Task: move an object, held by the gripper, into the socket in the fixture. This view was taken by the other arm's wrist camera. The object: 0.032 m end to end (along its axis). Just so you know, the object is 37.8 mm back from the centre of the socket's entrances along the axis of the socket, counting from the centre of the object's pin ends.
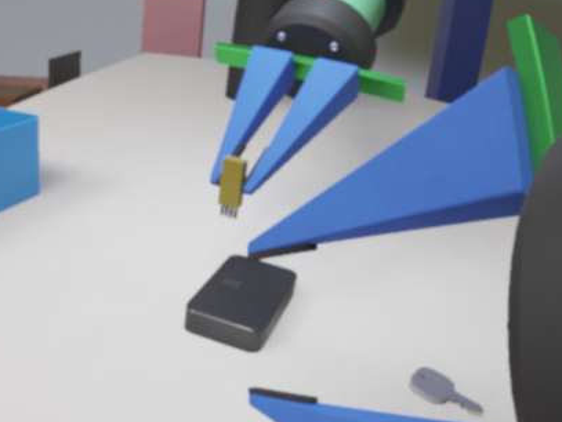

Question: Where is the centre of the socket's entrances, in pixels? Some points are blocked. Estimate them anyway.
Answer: [231, 283]

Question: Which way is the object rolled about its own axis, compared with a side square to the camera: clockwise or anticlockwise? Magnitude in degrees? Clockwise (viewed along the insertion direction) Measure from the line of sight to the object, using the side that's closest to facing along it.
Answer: Unclear from this view: somewhere between 36° clockwise and 4° anticlockwise. A closer look or another angle would help.

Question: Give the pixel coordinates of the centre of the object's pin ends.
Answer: [228, 217]

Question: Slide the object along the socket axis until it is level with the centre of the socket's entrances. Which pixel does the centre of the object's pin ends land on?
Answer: [219, 280]

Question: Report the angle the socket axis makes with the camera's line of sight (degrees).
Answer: 61°

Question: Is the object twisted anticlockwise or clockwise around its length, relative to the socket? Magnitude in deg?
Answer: Unclear from this view: somewhere between 13° clockwise and 27° anticlockwise. I'd look again from closer, or from another side.

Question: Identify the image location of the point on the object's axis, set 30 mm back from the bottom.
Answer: [235, 162]
